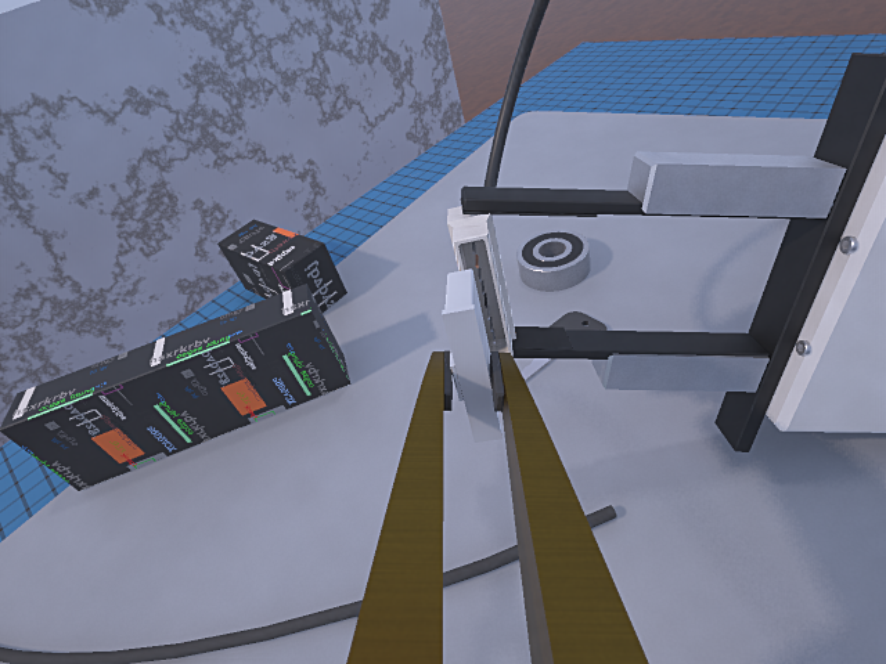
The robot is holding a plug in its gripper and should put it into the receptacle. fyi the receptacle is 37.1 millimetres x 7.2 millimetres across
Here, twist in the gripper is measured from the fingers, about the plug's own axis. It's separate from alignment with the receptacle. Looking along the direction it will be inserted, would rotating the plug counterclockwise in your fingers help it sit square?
No
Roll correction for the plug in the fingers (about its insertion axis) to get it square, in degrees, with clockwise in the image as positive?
14°
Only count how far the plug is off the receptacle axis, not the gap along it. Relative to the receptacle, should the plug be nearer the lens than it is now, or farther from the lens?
Nearer
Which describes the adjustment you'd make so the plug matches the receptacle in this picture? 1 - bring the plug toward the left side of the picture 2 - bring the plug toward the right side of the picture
2
